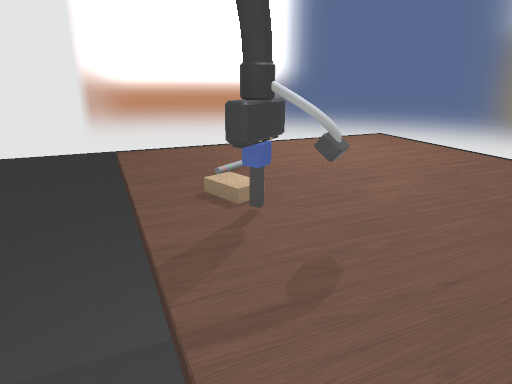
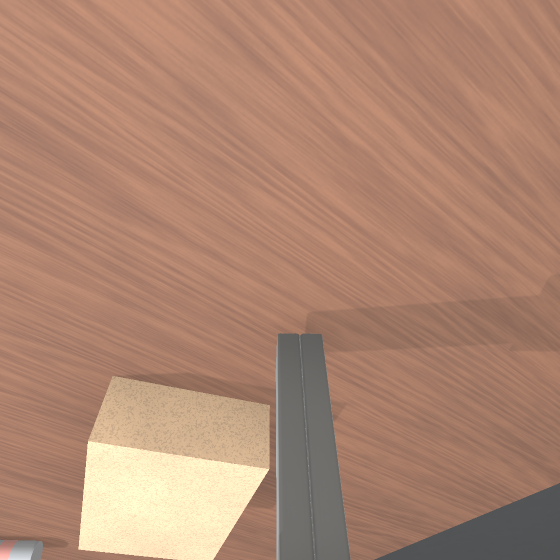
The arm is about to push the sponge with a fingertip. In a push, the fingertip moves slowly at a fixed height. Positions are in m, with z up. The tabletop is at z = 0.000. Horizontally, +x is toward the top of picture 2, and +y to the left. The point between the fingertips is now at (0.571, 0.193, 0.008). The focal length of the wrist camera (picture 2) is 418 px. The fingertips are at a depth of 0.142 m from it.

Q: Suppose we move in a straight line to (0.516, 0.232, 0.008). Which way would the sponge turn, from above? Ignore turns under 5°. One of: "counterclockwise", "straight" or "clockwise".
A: straight

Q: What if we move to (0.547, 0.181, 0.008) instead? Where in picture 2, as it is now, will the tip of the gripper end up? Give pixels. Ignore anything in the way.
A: (328, 393)
